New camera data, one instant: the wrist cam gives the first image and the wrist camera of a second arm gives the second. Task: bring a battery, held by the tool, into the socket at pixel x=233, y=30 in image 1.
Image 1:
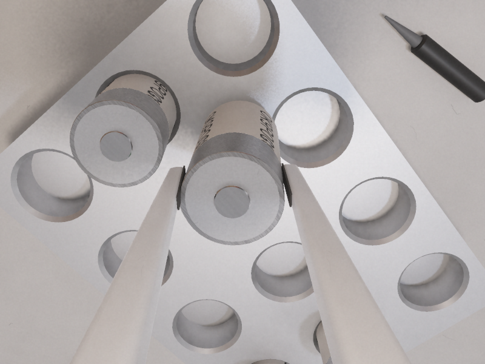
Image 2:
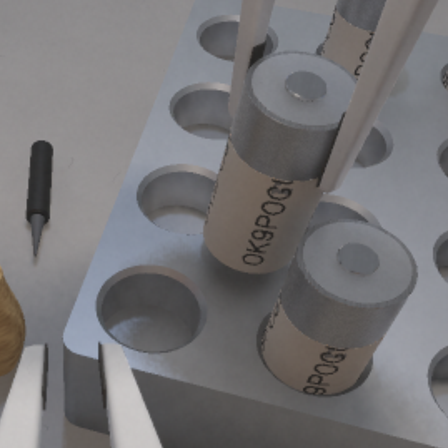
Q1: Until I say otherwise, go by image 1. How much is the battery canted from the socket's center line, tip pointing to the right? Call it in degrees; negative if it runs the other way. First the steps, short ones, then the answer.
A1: Tip at (239, 137)
50 mm back along its center line: (233, 186)
If it were straight, that would be at (243, 186)
The difference has a component of 9.1 px to the left
At about 2.99 px/mm, that's 9.1 / 2.99 = 3.0 mm
Its rear end leans asin(3.0 / 50) = 3° that way, so its tip points to the right
Final answer: 3
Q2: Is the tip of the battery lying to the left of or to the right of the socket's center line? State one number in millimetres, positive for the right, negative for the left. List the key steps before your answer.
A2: Tip at (239, 137), socket at (233, 30)
Gap along the axis ≈ 6.7 mm
Pushed straight in, it lands at (239, 132)
Its miss has a component of 5.1 px to the right
Scale that way ≈ 2.35 px/mm
Offset = 5.1 / 2.35 = 2.2 mm
Final answer: 2.2
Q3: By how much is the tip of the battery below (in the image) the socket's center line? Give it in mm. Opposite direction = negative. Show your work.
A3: Tip at (239, 137), socket at (233, 30)
Gap along the axis ≈ 6.7 mm
Pushed straight in, it lands at (239, 132)
Its miss has a component of 102.3 px toward the bottom of the picture
Scale that way ≈ 2.34 px/mm
Offset = 102.3 / 2.34 = 43.7 mm
Final answer: 43.7
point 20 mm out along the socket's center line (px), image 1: (234, 36)
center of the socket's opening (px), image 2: (151, 307)
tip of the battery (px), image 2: (249, 236)
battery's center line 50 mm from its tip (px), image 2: (293, 120)
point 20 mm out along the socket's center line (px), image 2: (157, 267)
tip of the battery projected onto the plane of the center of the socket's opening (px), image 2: (245, 250)
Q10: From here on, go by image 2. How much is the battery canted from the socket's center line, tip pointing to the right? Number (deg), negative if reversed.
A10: -3
